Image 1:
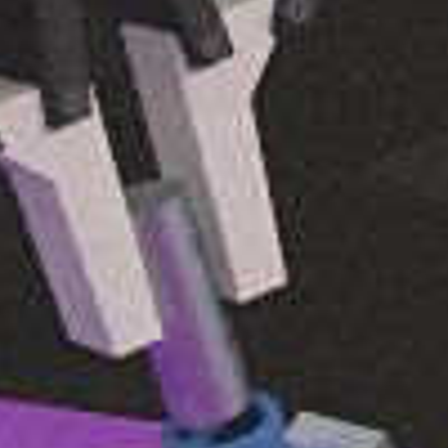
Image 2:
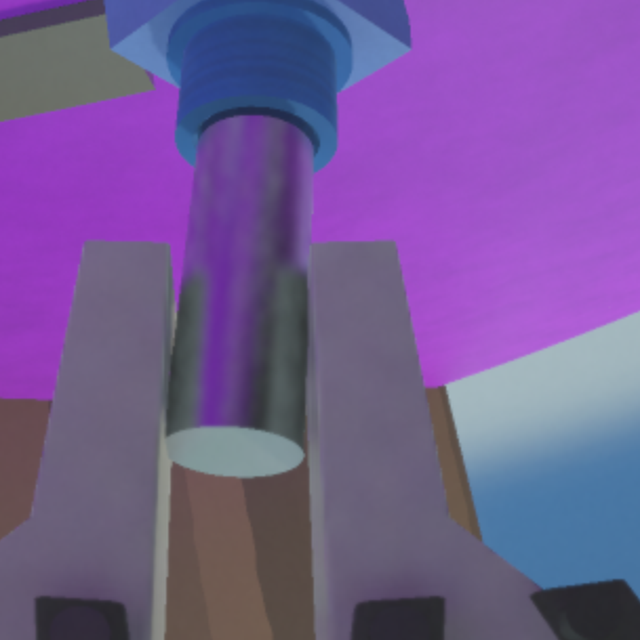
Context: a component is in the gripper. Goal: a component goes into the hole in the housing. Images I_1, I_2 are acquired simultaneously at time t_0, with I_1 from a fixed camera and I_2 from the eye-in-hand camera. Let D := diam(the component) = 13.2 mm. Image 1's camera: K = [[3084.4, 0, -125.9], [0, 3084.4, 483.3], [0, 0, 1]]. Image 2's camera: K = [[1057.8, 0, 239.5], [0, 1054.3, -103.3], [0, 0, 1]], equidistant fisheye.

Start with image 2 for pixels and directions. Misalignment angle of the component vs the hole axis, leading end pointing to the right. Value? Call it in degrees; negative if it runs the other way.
1
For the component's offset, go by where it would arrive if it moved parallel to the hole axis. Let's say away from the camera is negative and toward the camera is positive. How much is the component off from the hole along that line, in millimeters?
+1.4 mm
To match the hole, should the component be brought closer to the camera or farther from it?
Farther
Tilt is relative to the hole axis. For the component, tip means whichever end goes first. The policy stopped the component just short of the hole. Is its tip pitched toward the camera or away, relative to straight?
Its tip is pitched away from the camera.
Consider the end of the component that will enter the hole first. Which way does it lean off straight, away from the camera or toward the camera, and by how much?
Away from the camera, 4°
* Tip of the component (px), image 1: [212, 406]
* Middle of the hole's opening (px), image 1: [220, 421]
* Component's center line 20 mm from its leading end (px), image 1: [174, 293]
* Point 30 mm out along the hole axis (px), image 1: [174, 252]
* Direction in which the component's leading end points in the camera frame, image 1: [0.33, 0.86, 0.40]
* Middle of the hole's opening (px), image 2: [256, 143]
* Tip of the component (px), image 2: [255, 152]
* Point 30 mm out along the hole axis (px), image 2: [245, 387]
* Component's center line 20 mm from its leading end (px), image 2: [243, 305]
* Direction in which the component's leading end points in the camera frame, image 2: [0.07, -0.62, 0.78]
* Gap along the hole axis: 0.0022 m
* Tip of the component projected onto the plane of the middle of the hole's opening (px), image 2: [256, 136]
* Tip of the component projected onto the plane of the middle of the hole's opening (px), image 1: [215, 418]
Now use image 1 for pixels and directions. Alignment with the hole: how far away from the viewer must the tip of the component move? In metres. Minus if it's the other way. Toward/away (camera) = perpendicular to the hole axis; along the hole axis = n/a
-0.0013
